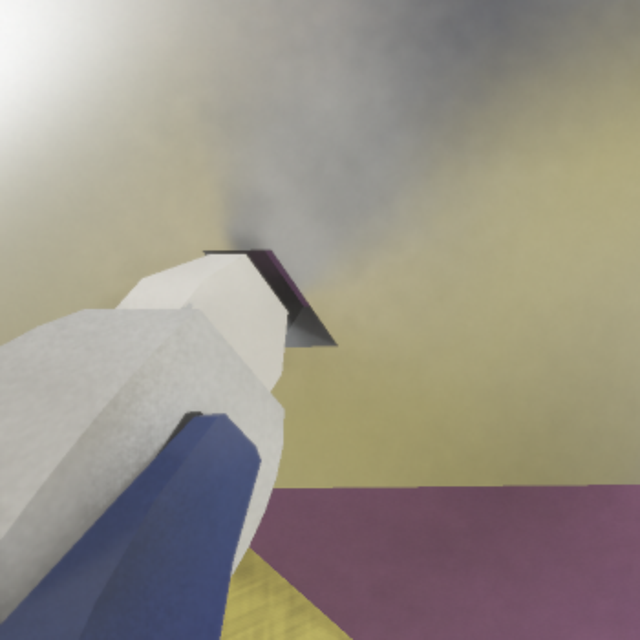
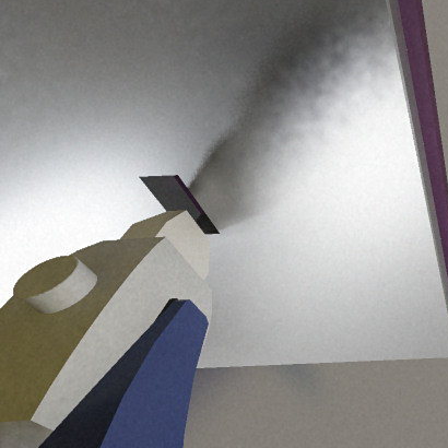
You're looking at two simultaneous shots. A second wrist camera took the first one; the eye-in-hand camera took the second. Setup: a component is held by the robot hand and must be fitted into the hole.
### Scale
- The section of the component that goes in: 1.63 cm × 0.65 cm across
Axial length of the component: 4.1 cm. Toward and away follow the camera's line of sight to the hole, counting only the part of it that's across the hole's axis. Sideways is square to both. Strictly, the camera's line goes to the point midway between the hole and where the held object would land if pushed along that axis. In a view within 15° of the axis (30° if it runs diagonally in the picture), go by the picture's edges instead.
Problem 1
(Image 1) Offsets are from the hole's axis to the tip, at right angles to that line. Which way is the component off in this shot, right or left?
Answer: It's off to the left.
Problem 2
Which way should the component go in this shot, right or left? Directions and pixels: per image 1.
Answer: It should go right.
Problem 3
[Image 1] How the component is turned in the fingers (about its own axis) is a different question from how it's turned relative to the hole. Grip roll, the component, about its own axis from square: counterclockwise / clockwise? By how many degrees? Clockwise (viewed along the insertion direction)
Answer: 0°
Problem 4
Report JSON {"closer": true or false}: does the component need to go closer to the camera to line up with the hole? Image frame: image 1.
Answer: {"closer": false}
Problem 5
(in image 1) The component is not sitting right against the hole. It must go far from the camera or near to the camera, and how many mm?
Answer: Far from the camera, by 3.4 mm.
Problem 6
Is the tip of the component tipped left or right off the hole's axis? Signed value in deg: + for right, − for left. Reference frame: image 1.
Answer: +1
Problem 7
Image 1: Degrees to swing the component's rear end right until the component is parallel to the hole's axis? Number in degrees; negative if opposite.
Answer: +1
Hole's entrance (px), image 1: (274, 301)
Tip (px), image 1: (250, 284)
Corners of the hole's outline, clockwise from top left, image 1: (202, 250), (271, 249), (338, 346), (277, 347)
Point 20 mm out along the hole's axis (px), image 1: (167, 458)
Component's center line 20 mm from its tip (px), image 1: (127, 445)
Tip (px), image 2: (189, 226)
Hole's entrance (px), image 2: (182, 207)
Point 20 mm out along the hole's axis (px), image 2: (117, 289)
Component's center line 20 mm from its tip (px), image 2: (130, 310)
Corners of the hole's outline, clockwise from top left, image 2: (138, 176), (178, 174), (220, 233), (185, 235)
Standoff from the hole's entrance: 1.3 mm
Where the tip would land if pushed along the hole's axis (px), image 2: (192, 221)
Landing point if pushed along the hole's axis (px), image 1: (256, 275)
